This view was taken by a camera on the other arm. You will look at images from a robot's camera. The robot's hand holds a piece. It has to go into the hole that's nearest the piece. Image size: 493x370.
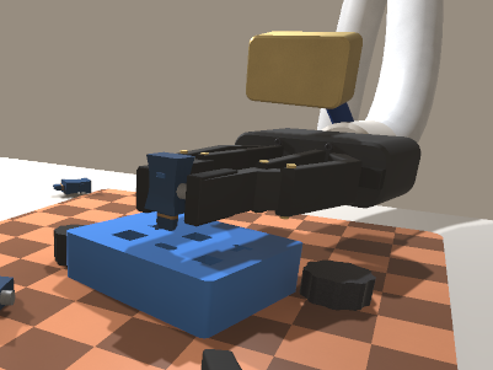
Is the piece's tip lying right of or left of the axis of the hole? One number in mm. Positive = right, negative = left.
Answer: -0.2
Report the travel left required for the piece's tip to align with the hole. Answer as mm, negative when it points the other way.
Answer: -0.2
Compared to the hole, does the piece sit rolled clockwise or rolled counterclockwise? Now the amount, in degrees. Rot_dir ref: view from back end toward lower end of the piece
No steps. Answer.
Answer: 0°
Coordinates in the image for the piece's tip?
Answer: (166, 228)
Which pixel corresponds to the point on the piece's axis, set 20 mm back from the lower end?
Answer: (168, 189)
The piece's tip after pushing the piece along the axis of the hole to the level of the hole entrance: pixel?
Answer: (165, 246)
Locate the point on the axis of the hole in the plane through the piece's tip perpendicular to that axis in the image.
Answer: (167, 228)
